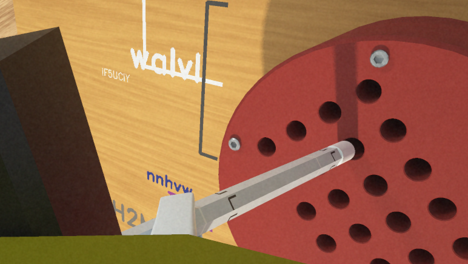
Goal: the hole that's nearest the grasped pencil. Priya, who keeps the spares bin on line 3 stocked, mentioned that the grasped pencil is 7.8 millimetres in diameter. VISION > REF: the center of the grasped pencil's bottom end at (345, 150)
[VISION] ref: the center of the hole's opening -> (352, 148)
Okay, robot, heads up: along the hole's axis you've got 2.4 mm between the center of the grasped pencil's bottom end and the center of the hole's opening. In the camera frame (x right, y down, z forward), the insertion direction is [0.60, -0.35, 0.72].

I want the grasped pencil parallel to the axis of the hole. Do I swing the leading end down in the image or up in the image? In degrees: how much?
8° up
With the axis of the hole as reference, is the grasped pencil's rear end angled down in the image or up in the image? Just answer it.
up
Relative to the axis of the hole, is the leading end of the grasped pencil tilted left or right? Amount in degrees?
6° right
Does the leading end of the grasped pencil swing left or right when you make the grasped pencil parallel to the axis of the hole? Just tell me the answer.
left
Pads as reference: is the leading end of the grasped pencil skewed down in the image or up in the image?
down
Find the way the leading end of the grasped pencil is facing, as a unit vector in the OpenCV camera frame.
[0.68, -0.19, 0.71]
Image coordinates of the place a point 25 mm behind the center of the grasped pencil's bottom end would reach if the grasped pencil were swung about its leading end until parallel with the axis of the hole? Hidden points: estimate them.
(322, 174)
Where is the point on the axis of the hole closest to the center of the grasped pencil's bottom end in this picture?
(350, 150)
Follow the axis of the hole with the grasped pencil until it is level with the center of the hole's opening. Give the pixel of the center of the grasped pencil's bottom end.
(347, 148)
